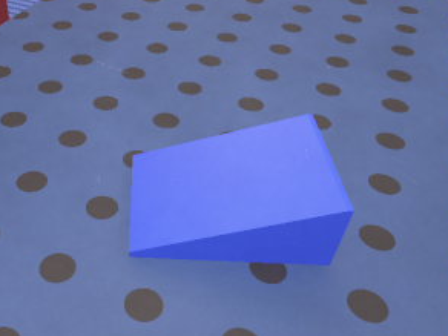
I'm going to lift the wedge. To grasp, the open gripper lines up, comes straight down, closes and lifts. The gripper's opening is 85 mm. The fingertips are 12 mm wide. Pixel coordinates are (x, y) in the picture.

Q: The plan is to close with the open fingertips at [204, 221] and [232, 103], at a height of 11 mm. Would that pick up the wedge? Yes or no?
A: No
